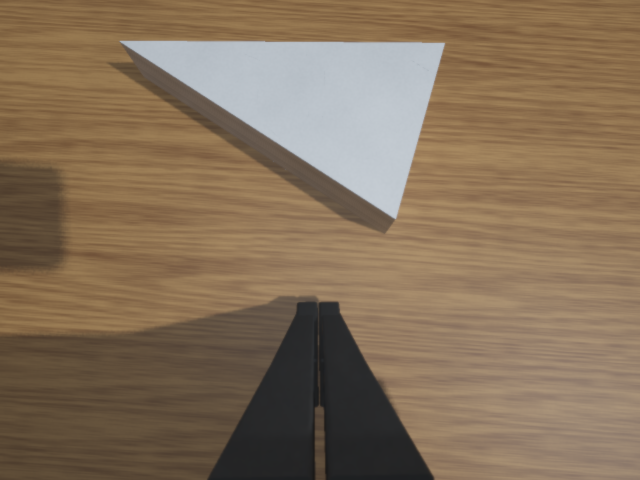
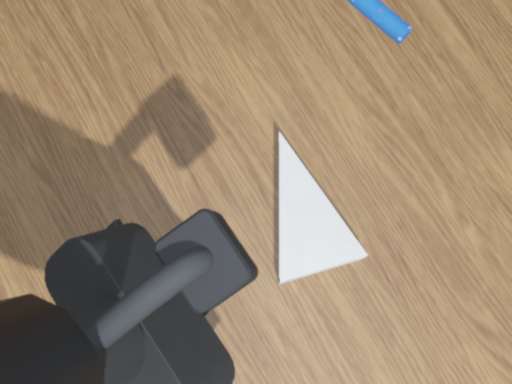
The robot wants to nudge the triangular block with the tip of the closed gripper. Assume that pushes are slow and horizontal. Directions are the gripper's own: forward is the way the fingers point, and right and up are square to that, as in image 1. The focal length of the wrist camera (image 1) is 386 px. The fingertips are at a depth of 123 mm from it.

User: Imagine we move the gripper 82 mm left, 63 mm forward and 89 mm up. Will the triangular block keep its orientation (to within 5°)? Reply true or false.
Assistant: true
